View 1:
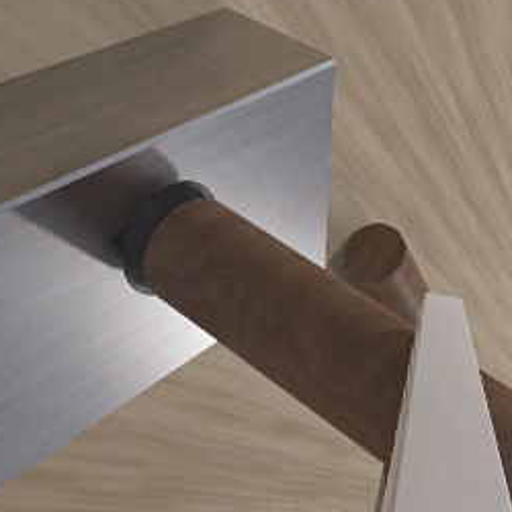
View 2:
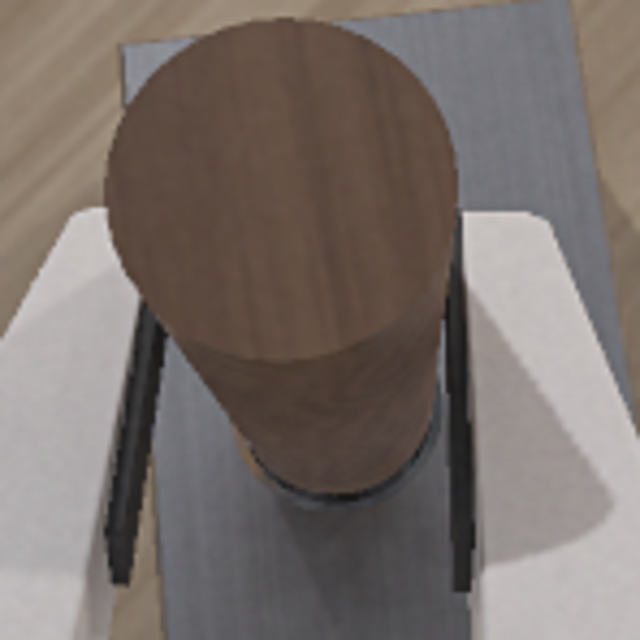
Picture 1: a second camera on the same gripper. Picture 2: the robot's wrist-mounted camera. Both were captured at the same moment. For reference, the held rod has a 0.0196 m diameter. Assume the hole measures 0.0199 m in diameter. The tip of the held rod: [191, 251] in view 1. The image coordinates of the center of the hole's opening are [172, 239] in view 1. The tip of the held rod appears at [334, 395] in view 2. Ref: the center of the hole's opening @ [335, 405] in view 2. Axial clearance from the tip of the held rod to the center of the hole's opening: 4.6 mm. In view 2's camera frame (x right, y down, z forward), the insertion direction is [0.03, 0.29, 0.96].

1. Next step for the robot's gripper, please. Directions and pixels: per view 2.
Swing the held rod's back end 4° toward the top of the picture, pivoting on its tip. Then push it straight in.
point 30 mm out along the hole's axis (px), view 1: [302, 320]
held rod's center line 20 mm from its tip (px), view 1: [272, 306]
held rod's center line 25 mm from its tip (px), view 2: [323, 352]
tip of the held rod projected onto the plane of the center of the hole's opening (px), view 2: [335, 404]
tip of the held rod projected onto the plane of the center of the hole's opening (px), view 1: [172, 239]
